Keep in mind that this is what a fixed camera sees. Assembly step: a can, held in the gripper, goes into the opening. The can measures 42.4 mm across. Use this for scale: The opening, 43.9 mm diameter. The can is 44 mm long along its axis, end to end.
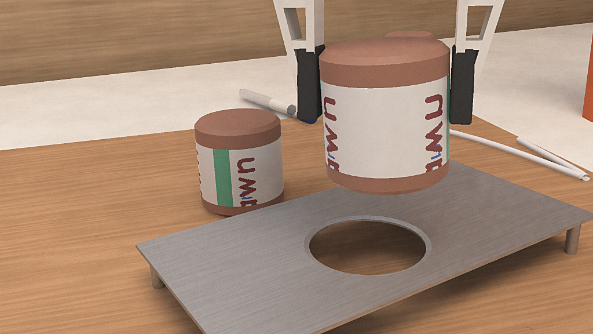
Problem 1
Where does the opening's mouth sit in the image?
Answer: x=367, y=242

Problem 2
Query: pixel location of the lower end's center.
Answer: x=386, y=173

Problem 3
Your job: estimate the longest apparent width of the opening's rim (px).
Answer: 117

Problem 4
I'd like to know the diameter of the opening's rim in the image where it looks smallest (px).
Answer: 55

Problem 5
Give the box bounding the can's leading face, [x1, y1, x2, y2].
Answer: [332, 155, 442, 195]

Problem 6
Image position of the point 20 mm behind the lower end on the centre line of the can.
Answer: x=385, y=118

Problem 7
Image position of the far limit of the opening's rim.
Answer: x=368, y=217

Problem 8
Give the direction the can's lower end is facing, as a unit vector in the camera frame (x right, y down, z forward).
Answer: [0.08, 0.94, 0.34]

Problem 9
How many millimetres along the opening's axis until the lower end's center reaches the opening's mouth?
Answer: 29.9 mm

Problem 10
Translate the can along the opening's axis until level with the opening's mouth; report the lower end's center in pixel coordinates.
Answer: x=385, y=248

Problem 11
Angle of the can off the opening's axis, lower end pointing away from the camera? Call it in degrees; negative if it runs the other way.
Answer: 0

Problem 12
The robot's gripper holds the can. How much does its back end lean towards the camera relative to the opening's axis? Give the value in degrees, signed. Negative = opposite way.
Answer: 0

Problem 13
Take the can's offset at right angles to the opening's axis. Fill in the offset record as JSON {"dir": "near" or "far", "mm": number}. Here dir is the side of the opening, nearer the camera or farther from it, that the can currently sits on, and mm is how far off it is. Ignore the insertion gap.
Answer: {"dir": "near", "mm": 4.4}

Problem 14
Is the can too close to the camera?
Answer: Yes.

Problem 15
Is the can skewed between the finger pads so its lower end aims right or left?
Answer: Right

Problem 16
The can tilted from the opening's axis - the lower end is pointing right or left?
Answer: Right
